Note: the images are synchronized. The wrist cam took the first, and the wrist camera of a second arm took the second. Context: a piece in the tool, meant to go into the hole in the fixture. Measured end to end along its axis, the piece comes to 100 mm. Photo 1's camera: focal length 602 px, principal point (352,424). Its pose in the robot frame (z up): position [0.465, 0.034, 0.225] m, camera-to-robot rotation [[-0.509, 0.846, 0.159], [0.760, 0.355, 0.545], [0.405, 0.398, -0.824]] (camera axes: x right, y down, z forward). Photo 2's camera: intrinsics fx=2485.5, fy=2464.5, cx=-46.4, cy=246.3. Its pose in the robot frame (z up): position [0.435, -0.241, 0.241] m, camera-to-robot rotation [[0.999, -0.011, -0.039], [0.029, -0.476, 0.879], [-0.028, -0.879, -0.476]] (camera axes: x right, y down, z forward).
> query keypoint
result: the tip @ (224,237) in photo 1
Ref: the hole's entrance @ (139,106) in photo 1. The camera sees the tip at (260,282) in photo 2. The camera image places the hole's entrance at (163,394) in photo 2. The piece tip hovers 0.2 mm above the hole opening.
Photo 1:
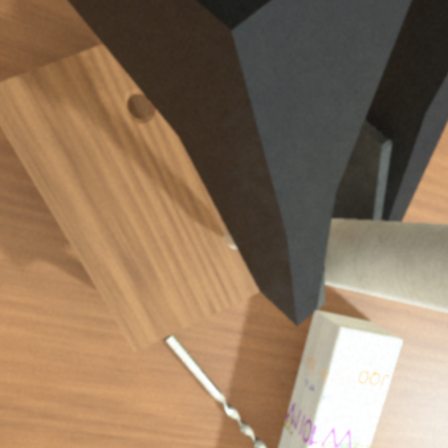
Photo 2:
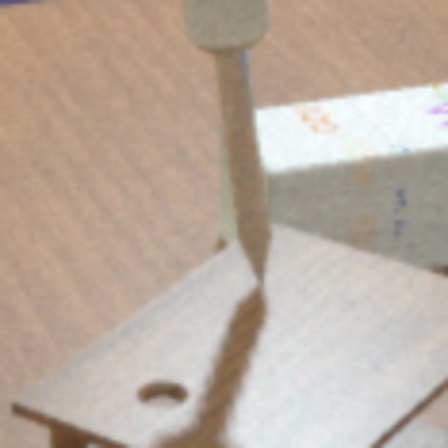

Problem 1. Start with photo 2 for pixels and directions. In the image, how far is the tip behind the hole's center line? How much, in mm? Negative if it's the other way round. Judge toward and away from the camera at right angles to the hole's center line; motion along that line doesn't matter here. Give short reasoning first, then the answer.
Tip at (260,282), hole at (163,394)
Gap along the axis ≈ 0.2 mm
Pushed straight in, it lands at (260,283)
Its miss has a component of 113.6 px away from the viewer
Scale that way ≈ 3.58 px/mm
Offset = 113.6 / 3.58 = 31.7 mm
Answer: +31.7
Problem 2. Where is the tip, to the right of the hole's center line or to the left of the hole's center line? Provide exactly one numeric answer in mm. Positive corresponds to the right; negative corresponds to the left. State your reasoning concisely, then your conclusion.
Tip at (260,282), hole at (163,394)
Gap along the axis ≈ 0.2 mm
Pushed straight in, it lands at (260,283)
Its miss has a component of 94.8 px to the right
Scale that way ≈ 7.15 px/mm
Offset = 94.8 / 7.15 = 13.3 mm
Answer: +13.3
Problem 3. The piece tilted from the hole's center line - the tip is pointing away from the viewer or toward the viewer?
Toward
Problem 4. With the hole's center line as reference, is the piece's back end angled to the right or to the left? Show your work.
Tip at (260,282)
30 mm back along its center line: (236,94)
If it were straight, that would be at (267,97)
The difference has a component of 30.9 px to the left
At about 7.16 px/mm, that's 30.9 / 7.16 = 4.3 mm
Its back end leans asin(4.3 / 30) = 8° that way, so its tip points to the right
Answer: Left
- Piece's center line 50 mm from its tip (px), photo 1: (314,249)
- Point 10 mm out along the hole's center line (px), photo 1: (144,104)
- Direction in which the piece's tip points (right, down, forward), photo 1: [-0.52, -0.30, 0.80]
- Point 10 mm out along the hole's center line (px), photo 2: (163,331)
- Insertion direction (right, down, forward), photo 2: [0.03, 0.88, 0.48]
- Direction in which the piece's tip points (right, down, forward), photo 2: [0.16, 0.90, 0.41]
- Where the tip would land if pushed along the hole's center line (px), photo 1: (224,237)
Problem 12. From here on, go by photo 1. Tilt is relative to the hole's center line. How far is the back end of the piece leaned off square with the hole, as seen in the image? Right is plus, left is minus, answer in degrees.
8°
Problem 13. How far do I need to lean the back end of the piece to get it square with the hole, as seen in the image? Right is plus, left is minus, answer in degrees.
-8°
